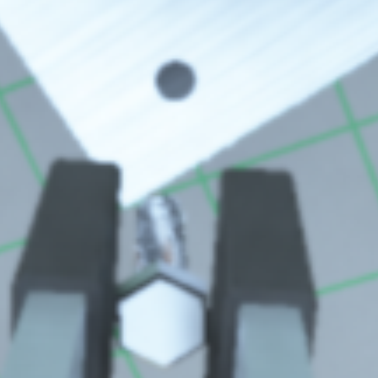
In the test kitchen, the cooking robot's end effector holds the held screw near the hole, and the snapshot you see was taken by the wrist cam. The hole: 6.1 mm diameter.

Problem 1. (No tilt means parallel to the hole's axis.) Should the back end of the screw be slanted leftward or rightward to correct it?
It should be slanted leftward.
